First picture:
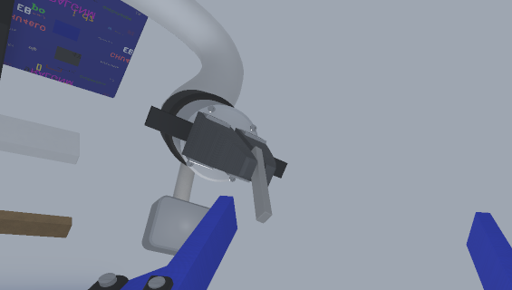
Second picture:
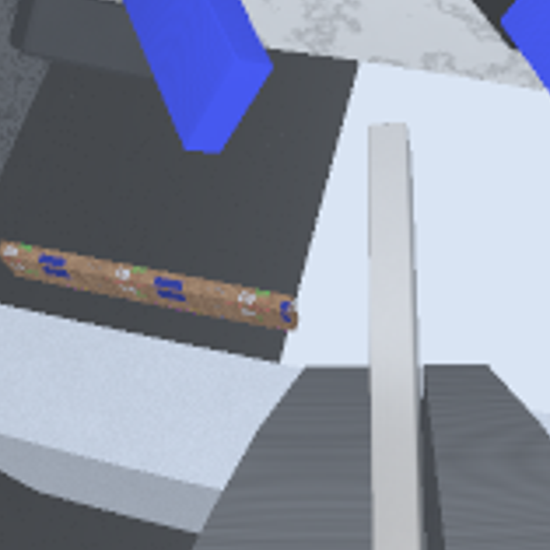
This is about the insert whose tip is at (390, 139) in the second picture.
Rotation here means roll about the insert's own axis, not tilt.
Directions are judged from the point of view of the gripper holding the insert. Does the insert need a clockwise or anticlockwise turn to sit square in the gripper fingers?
clockwise

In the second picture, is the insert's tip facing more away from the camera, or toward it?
away

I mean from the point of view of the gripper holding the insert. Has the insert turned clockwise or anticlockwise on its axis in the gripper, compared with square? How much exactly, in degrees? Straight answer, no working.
anticlockwise, 8 degrees
